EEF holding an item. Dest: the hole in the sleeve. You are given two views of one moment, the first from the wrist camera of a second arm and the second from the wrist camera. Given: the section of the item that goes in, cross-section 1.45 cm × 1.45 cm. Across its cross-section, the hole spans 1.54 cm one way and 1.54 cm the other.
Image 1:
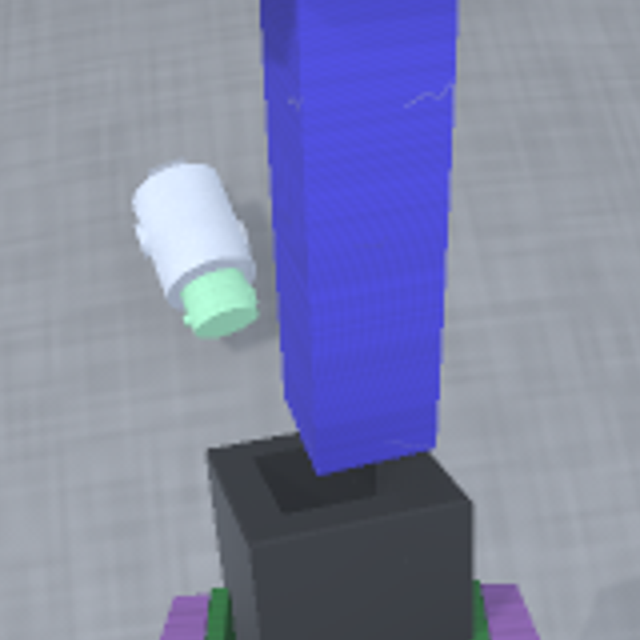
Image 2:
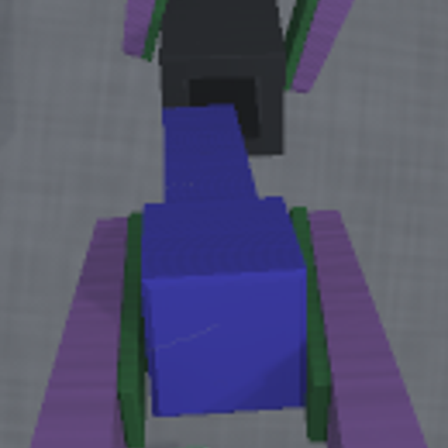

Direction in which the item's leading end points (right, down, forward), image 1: [0.01, 0.65, 0.76]

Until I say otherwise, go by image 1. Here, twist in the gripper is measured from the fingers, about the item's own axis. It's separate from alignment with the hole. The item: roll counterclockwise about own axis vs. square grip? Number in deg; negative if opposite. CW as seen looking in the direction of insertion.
0
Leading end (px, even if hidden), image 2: [199, 139]
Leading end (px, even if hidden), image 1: [358, 426]
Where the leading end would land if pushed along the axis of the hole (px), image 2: [199, 132]
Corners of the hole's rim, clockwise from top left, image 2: [184, 78], [261, 76], [260, 138], [188, 140]

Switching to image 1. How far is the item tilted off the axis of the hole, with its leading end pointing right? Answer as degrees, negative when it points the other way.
-2
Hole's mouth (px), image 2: [223, 109]

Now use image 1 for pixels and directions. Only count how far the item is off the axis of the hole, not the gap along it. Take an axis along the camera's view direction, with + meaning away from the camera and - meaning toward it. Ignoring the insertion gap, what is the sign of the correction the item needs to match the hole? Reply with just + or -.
-

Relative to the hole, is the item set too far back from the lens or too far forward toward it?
Too far back from the lens, 6.8 mm.
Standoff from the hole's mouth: 2.4 mm
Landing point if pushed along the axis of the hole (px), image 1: [359, 444]

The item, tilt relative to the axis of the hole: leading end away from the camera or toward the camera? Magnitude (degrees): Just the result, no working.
Away, 18°

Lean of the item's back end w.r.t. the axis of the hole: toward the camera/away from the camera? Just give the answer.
Toward
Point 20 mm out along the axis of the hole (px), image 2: [226, 167]
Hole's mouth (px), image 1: [330, 472]
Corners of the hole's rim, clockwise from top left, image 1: [252, 457], [373, 434], [415, 488], [282, 514]
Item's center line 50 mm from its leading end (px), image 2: [212, 234]
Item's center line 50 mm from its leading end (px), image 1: [354, 37]
